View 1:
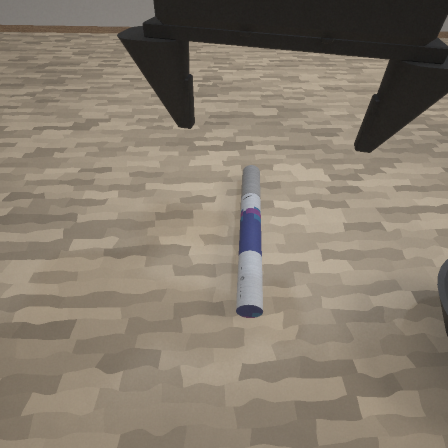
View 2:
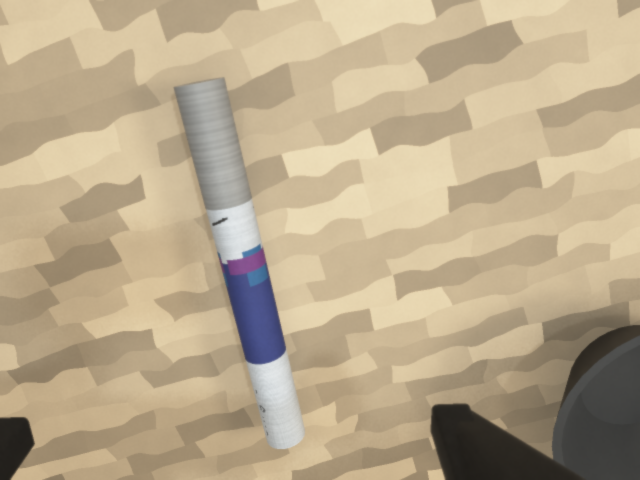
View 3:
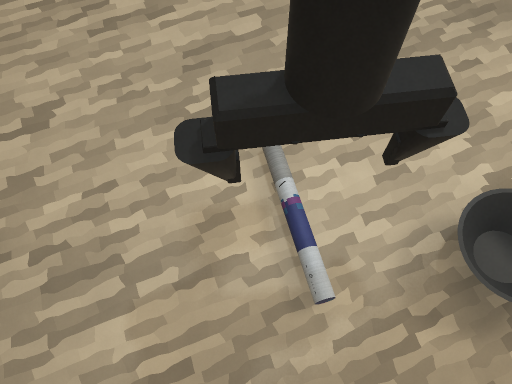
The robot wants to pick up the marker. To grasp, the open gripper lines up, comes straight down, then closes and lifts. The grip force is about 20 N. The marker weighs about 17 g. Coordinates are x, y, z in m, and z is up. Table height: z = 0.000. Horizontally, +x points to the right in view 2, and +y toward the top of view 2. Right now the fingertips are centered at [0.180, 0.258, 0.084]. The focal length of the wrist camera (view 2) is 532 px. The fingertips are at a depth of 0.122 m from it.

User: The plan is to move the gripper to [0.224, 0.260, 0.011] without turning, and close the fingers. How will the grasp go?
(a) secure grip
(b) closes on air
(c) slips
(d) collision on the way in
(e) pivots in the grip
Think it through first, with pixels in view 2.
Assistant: Open fingertips: [258, 285] and [513, 278]
Their height above the table: 0.011 m
Way in: a finger hits the marker at [243, 282].
Answer: d

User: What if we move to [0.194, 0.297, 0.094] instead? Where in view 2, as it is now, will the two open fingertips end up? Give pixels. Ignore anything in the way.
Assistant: [42, 297] and [532, 282]

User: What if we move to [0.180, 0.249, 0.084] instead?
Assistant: [42, 461] and [430, 449]

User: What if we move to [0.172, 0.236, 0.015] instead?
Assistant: [117, 351] and [367, 344]
